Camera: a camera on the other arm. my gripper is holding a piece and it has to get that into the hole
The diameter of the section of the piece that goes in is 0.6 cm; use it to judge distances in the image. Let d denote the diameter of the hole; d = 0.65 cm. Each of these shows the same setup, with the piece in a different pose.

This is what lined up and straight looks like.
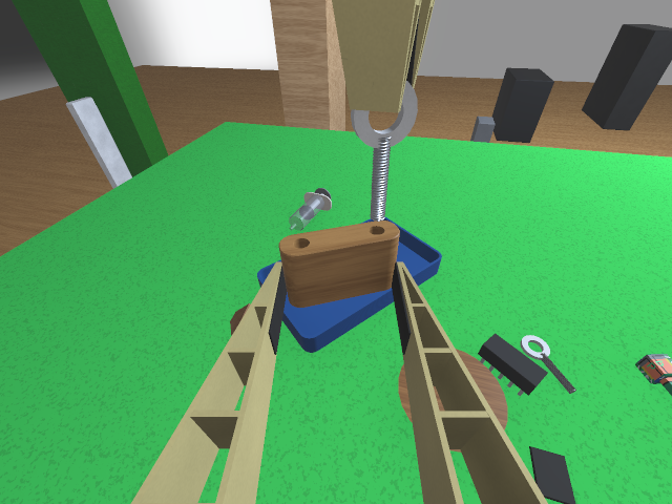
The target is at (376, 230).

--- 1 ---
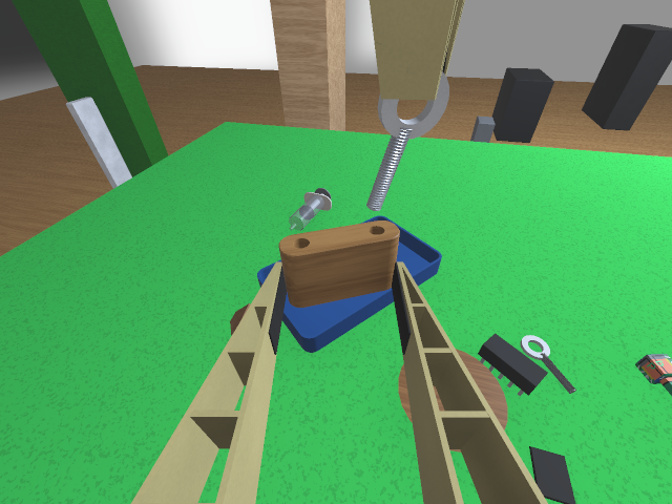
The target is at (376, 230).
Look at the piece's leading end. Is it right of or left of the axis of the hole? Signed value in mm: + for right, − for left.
-1.8
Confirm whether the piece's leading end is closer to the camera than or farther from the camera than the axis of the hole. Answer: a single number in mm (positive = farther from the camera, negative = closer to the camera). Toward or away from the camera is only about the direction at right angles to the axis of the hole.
-0.4
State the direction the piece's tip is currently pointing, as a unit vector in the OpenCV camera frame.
[-0.23, 0.72, 0.66]

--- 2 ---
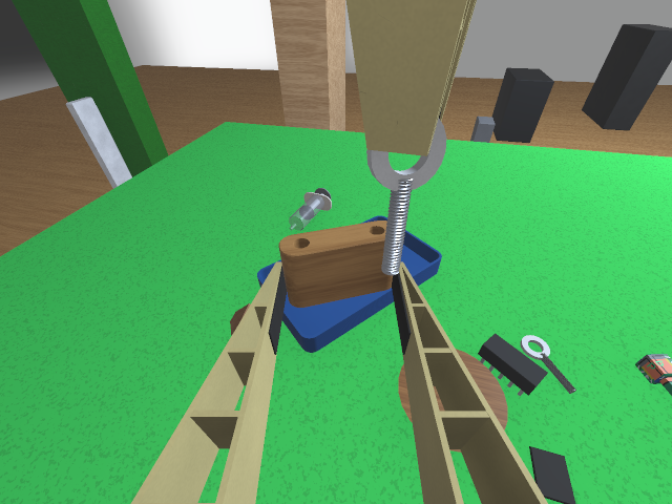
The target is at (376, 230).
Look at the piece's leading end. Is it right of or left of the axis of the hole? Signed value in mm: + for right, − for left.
6.1
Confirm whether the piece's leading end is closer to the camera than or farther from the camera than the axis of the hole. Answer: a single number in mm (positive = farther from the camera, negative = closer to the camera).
-26.7
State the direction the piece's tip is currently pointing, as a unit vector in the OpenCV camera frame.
[-0.02, 0.86, 0.51]

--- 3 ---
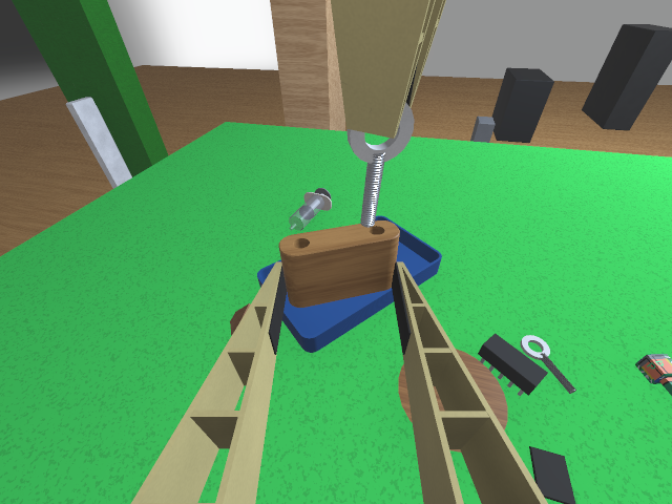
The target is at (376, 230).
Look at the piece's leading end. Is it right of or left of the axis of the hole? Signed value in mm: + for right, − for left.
-3.9
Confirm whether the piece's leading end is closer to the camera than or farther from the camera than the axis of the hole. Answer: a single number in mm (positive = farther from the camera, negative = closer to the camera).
2.0
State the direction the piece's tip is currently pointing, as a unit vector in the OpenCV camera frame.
[-0.04, 0.70, 0.71]

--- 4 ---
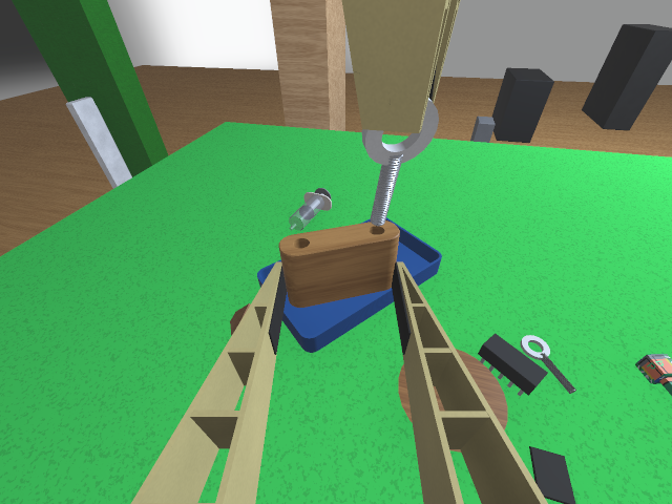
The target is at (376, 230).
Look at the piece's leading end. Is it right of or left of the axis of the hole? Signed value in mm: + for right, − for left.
0.1
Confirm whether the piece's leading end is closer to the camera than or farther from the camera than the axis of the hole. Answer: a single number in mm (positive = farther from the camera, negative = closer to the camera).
-3.2
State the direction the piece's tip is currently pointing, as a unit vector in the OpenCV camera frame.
[-0.05, 0.57, 0.82]

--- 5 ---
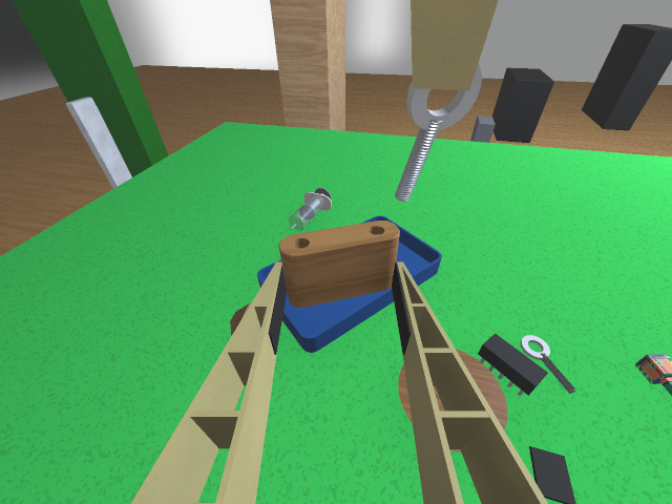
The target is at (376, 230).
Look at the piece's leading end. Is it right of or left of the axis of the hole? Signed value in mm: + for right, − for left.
8.7
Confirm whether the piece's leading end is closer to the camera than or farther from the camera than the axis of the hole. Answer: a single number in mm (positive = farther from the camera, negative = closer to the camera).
4.3
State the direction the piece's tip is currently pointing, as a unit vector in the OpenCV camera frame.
[-0.16, 0.66, 0.74]

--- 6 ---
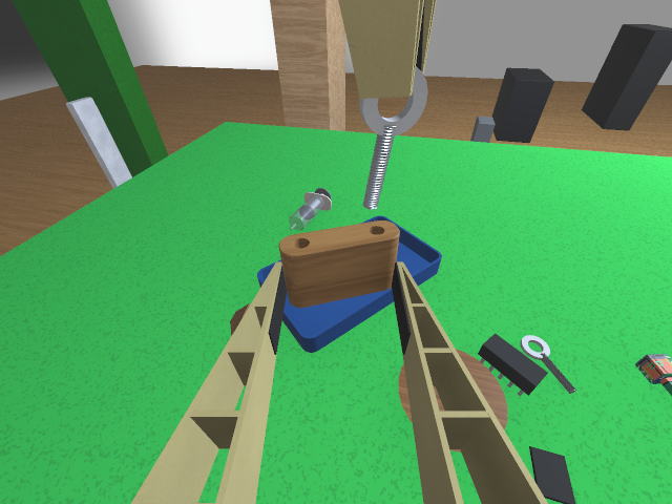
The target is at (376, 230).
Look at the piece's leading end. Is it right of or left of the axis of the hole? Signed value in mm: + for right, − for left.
-3.1
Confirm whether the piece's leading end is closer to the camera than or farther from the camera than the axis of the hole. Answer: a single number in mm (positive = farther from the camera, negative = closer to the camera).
2.2
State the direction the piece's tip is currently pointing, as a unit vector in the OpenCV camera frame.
[-0.12, 0.76, 0.64]

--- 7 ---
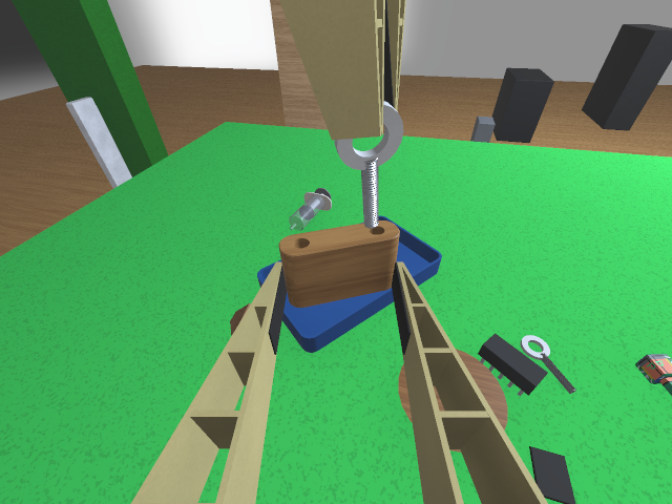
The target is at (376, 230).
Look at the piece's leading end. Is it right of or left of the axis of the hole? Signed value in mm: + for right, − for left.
-2.3
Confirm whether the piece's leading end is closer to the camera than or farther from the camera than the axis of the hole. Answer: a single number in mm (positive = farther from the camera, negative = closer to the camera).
1.4
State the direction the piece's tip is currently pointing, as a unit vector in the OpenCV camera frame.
[0.10, 0.62, 0.78]
